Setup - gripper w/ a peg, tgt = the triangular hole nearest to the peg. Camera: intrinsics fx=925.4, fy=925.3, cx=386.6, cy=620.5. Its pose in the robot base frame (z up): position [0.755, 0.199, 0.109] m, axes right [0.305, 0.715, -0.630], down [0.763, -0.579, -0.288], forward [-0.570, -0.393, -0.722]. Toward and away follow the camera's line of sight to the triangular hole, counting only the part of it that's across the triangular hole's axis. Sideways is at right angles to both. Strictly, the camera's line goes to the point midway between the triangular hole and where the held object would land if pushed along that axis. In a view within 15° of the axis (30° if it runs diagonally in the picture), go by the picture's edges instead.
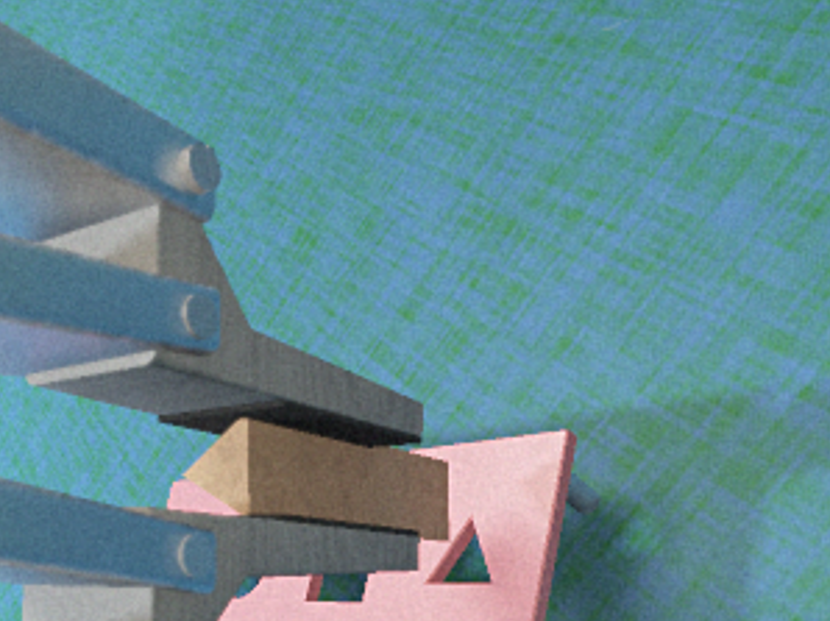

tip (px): [429, 503]
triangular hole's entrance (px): [462, 560]
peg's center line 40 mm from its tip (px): [276, 477]
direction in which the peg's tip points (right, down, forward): [0.57, -0.01, 0.82]
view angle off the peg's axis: 33 degrees
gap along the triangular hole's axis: 11.7 mm
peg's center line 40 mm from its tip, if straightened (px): [263, 398]
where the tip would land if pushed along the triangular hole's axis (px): [466, 528]
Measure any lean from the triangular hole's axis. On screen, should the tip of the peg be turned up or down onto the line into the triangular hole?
down
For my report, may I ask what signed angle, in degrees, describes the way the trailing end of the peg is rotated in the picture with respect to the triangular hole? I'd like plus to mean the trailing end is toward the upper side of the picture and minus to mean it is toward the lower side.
-12°
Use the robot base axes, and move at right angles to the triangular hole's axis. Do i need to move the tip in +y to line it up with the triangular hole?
no
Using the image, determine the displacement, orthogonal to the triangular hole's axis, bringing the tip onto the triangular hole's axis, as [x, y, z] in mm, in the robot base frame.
[5.3, -3.6, 0.0]
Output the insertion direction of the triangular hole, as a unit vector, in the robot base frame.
[0.00, 0.00, -1.00]
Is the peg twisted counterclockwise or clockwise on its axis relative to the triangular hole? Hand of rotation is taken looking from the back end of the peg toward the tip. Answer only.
clockwise
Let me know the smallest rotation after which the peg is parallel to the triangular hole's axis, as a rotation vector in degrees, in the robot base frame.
[-5, -18, 0]
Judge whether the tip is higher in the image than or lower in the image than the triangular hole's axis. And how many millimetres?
higher, 5.5 mm
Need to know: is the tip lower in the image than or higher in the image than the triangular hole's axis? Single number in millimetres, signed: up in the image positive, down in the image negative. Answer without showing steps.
5.5
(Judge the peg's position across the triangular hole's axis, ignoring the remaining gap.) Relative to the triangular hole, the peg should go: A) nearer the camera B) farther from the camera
A
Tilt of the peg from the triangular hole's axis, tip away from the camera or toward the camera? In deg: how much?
away, 14 degrees
